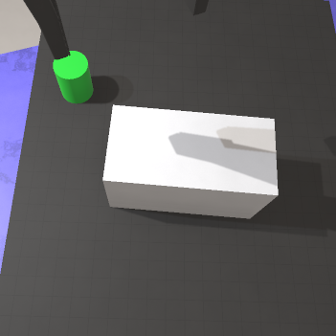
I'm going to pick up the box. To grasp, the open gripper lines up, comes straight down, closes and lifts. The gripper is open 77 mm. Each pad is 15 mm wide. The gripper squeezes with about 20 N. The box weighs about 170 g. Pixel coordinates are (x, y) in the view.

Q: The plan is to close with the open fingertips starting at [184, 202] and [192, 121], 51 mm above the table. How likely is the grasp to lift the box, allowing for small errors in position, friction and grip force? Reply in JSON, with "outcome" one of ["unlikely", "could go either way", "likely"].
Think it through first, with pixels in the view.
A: Way in: clear.
The fingers overlap it by 23 mm from their tips.
Width at the pads: 67 mm
Once gripped, the pads press on it head-on.
Weight: about 170 g
Center of mass: [186, 165], 3 mm horizontally from the middle of where it's gripped
The pads can hold that.
Answer: {"outcome": "likely"}
